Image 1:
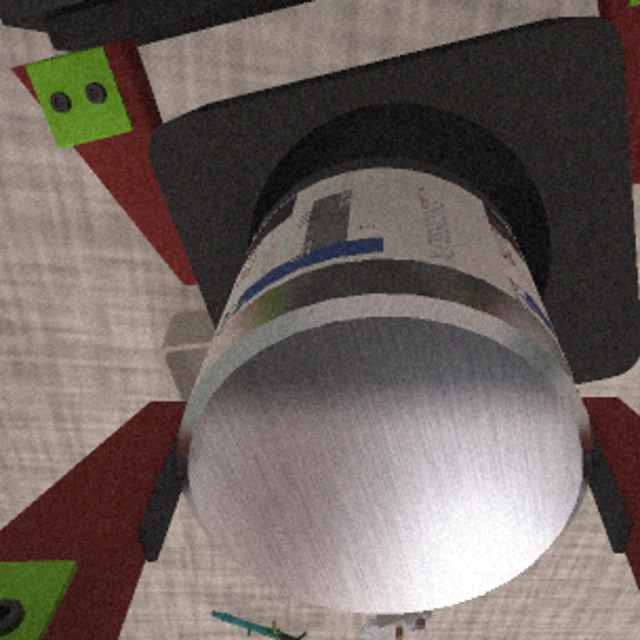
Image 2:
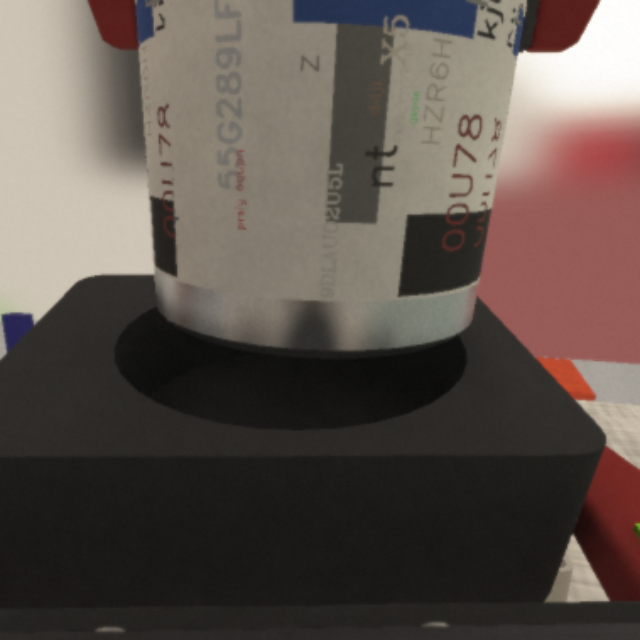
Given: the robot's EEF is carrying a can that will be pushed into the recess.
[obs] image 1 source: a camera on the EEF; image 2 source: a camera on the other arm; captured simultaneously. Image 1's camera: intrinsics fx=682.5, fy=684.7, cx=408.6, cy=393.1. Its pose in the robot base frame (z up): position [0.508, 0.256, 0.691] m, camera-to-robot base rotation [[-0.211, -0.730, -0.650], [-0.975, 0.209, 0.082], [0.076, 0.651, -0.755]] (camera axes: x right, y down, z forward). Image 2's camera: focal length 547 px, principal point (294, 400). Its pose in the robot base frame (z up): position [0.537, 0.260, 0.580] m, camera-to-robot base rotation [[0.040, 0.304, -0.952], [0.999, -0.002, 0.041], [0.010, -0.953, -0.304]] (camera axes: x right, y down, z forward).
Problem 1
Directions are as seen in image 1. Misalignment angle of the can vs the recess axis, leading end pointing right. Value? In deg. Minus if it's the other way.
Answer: 0
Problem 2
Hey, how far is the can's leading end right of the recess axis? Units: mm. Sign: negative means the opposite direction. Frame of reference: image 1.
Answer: -3.4
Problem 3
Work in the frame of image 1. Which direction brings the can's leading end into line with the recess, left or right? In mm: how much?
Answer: right, 3.4 mm
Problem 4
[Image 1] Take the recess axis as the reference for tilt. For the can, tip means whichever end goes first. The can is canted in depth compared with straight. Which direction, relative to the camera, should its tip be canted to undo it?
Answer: Away from the camera
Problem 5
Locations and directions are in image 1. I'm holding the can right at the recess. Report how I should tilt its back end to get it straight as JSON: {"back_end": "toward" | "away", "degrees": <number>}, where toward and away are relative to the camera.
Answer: {"back_end": "toward", "degrees": 6}
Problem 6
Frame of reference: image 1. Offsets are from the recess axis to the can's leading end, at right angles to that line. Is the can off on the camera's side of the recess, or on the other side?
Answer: the other side
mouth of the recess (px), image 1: (400, 266)
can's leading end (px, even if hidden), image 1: (385, 294)
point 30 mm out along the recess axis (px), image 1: (403, 318)
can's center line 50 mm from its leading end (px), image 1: (387, 438)
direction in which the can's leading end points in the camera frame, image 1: [-0.03, -0.57, 0.82]
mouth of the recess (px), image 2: (291, 336)
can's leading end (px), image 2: (313, 310)
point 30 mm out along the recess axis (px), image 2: (294, 170)
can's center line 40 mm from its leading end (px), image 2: (324, 78)
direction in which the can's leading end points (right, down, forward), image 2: [-0.04, 0.91, 0.41]
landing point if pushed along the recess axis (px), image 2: (312, 327)
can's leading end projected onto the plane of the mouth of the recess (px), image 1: (385, 288)
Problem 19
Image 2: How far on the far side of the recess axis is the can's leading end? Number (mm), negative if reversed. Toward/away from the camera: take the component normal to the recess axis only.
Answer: 4.6
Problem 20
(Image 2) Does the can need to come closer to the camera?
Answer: Yes.
